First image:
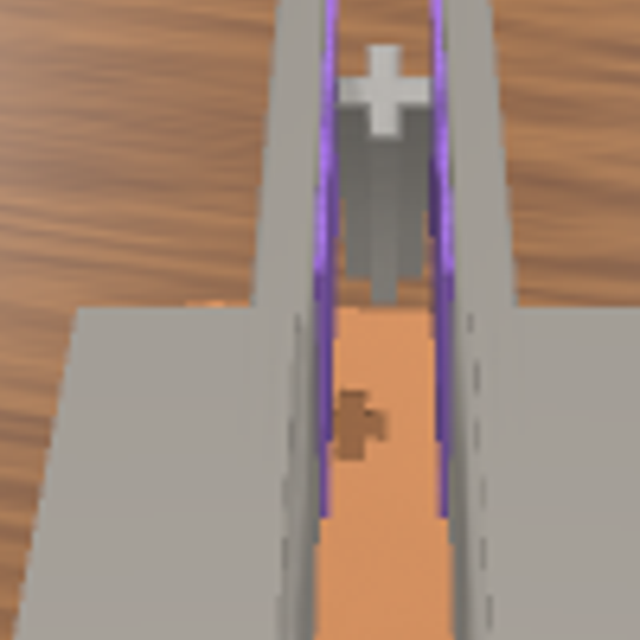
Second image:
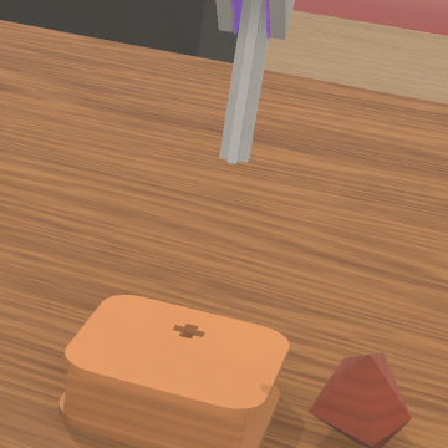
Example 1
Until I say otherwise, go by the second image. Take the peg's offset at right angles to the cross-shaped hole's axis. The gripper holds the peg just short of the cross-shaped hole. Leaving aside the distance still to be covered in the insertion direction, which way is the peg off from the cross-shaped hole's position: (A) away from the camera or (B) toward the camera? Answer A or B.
A

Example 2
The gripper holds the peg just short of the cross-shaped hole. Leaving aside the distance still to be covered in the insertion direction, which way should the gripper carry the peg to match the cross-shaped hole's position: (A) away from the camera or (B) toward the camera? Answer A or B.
B

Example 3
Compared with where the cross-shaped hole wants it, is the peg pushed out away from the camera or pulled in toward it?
Pushed out

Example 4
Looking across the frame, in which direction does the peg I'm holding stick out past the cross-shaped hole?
To the right.

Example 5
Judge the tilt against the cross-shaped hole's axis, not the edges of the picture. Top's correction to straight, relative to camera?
2° away from the camera.
